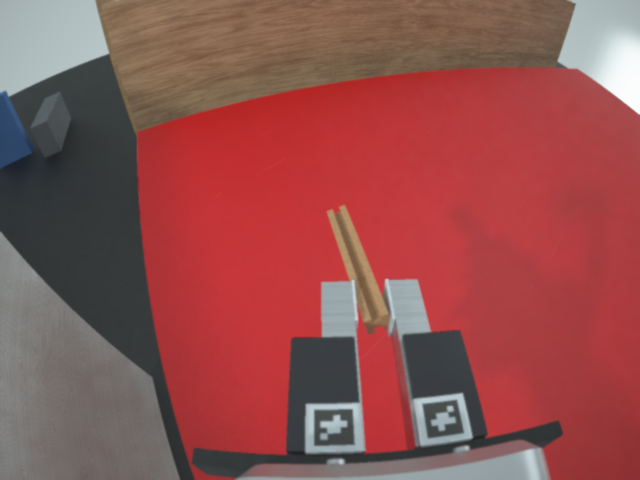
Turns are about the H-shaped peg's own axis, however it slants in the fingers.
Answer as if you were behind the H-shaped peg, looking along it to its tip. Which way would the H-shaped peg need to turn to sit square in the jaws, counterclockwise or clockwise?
clockwise
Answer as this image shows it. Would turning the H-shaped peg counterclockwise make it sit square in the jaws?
no
